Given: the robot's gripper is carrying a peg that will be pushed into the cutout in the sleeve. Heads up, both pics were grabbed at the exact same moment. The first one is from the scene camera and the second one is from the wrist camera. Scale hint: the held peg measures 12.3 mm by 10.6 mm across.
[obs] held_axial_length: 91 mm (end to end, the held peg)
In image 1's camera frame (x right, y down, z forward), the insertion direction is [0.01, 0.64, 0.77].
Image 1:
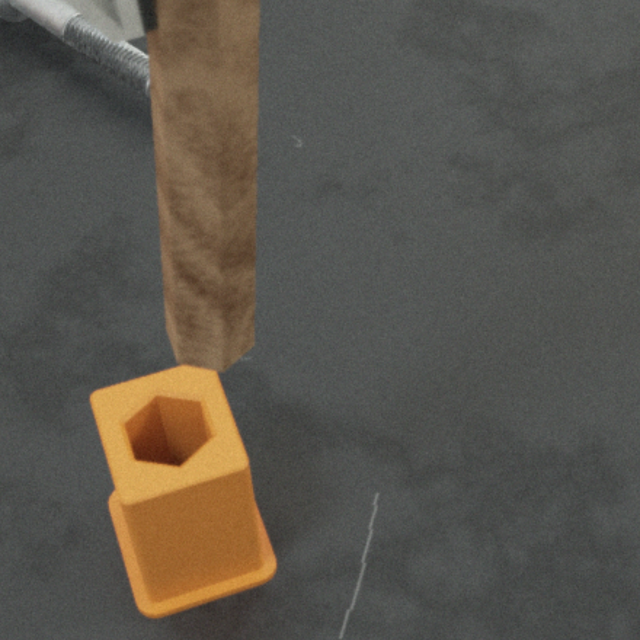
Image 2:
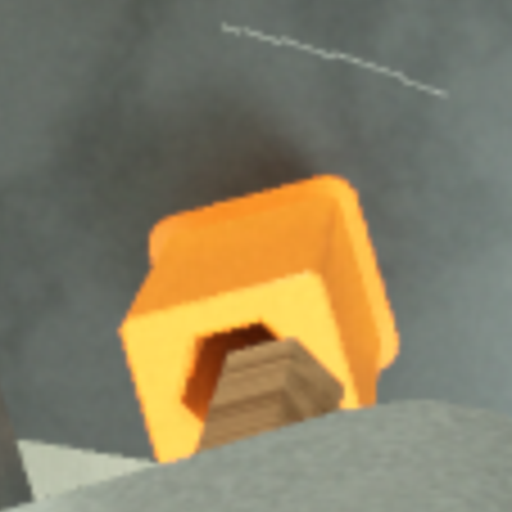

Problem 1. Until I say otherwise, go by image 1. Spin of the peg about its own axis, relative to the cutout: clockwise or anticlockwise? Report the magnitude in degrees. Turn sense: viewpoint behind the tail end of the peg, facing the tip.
0°
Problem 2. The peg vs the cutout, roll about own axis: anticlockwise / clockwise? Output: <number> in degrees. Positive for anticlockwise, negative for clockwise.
0
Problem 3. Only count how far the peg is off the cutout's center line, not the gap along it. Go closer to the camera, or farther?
Farther.
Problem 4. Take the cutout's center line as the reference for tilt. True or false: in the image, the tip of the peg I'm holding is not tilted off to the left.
False
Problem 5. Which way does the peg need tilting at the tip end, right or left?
Right
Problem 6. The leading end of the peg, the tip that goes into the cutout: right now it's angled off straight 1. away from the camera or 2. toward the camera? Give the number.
1
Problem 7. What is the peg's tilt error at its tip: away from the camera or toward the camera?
The tip is off by 2° away from the camera.
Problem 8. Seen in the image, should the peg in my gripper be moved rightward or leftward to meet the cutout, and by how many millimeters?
Leftward, 8 mm
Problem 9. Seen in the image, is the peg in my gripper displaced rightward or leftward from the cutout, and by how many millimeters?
Rightward, 8 mm
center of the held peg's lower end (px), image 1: [210, 339]
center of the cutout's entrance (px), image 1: [167, 427]
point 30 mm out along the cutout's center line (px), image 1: [139, 305]
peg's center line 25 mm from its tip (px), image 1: [207, 217]
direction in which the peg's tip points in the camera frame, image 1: [-0.08, 0.62, 0.78]
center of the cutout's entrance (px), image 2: [244, 388]
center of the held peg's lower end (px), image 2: [278, 402]
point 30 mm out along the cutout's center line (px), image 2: [207, 510]
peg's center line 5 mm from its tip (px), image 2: [274, 418]
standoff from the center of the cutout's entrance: 2.9 cm
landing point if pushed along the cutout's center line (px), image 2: [303, 298]
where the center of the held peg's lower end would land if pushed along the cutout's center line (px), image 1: [230, 457]
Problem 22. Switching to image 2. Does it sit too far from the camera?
No.
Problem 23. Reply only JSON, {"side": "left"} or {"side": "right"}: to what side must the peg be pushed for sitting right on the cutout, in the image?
{"side": "left"}
